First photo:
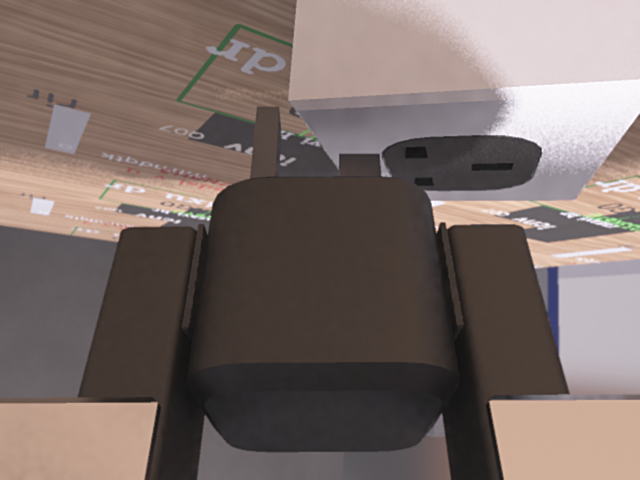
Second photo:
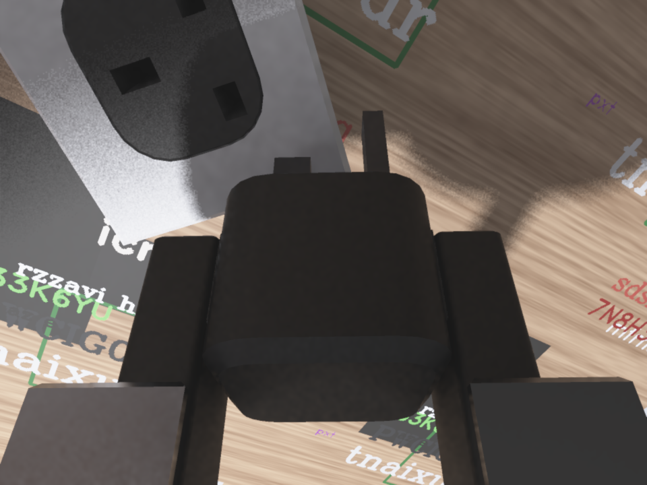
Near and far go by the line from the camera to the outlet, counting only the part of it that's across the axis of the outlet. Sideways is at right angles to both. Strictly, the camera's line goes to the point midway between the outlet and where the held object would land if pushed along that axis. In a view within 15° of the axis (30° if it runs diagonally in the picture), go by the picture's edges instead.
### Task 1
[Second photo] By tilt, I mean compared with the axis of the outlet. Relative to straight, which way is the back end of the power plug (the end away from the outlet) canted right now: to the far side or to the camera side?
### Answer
Far side
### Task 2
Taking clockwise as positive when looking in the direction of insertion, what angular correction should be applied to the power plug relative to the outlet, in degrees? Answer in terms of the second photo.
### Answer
-14°
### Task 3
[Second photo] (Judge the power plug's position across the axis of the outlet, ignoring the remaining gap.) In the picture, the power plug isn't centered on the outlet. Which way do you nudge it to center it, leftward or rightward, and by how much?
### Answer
Leftward, 38.0 mm
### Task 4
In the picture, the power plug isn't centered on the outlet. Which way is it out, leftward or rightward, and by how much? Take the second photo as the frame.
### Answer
Rightward, 38.0 mm
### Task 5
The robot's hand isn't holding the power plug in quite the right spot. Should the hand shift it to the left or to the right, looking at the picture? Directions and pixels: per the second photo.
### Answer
It should shift it to the left.
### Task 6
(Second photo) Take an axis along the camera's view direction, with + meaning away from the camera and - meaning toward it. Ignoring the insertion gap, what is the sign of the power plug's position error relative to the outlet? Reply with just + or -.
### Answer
+
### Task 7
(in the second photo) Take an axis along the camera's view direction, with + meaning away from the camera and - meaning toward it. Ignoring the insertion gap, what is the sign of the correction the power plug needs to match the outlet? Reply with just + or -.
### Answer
-
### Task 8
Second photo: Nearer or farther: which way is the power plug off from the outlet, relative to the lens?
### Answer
Farther
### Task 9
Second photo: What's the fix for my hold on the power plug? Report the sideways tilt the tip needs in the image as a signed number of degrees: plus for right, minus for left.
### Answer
5°
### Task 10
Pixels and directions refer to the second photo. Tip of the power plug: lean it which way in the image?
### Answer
Right
